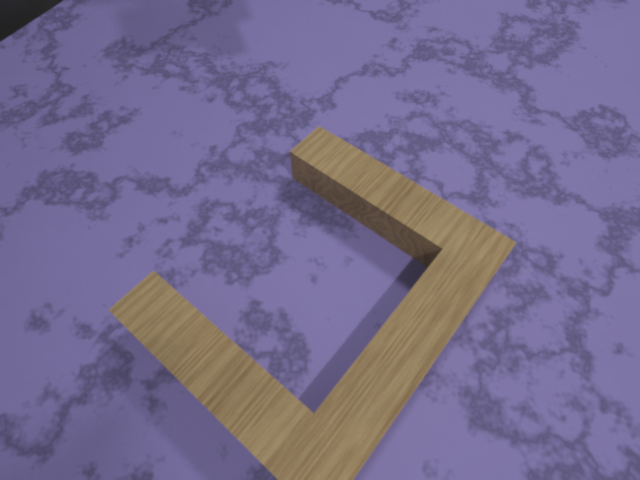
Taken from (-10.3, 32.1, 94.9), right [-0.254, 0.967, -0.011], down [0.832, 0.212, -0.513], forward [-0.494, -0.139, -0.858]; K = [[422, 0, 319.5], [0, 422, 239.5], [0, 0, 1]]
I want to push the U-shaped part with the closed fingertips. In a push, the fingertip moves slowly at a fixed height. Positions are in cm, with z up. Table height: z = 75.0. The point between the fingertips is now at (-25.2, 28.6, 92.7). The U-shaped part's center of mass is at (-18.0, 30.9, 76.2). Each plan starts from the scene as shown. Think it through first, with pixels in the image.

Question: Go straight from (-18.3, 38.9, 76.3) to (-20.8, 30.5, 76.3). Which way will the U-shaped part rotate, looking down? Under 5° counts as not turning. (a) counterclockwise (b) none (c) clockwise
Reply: Center of mass: (342, 302)
Path: (517, 336) to (346, 248)
Looking along the push, its line passes 2.6 cm right of the center of mass.
Pushing on the right turns it counterclockwise.
Answer: a

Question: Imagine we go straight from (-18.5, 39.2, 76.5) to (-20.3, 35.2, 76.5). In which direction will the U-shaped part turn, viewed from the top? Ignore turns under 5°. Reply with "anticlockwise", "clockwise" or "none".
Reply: Center of mass: (342, 302)
Path: (524, 332) to (440, 276)
Looking along the push, its line passes 3.9 cm right of the center of mass.
Pushing on the right turns it counterclockwise.
Answer: anticlockwise
